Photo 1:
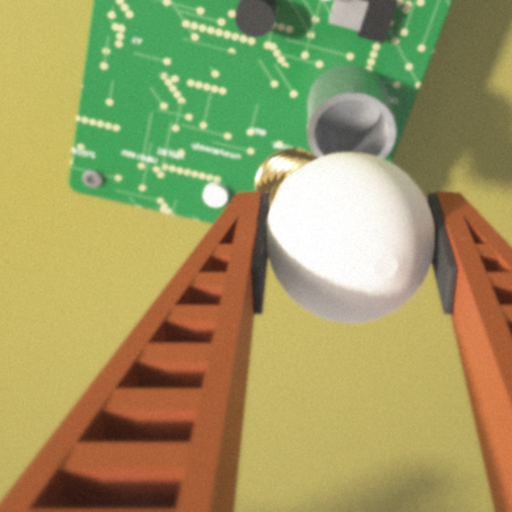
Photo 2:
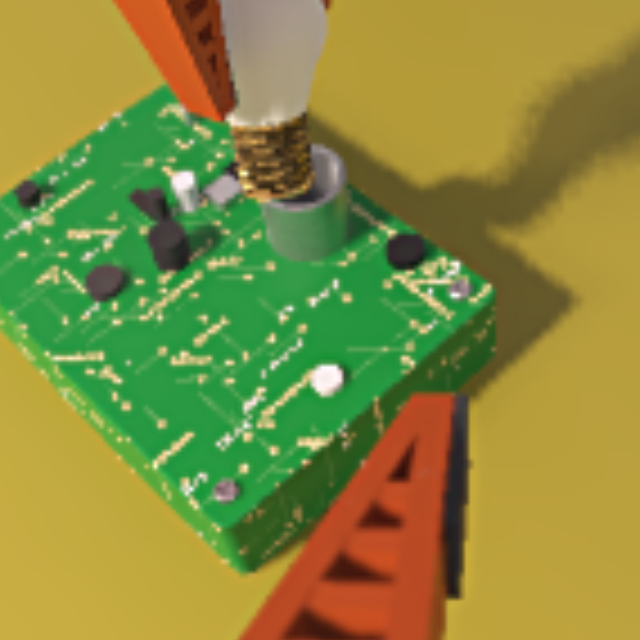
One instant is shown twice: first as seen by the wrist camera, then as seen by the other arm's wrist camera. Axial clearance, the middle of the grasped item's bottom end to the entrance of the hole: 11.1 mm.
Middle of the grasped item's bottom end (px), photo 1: (289, 182)
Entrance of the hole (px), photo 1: (351, 133)
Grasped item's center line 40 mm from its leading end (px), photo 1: (380, 262)
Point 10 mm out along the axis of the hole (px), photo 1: (353, 158)
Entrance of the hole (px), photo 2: (300, 177)
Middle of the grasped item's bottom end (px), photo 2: (277, 186)
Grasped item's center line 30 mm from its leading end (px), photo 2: (253, 23)
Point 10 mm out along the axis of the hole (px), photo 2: (293, 139)
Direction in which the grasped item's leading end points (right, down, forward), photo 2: [0.06, 0.88, 0.47]
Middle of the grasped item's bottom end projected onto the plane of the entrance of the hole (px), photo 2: (286, 227)
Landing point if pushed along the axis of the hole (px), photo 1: (291, 154)
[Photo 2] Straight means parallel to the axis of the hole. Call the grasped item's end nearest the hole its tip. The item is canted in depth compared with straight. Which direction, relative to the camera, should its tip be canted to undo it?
Away from the camera
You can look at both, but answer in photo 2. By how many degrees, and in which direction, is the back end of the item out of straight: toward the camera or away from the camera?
24°, away from the camera
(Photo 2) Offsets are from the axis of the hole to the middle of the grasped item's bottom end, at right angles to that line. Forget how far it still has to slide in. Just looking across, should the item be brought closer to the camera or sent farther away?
farther away
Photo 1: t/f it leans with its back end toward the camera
true
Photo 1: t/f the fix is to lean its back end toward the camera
false
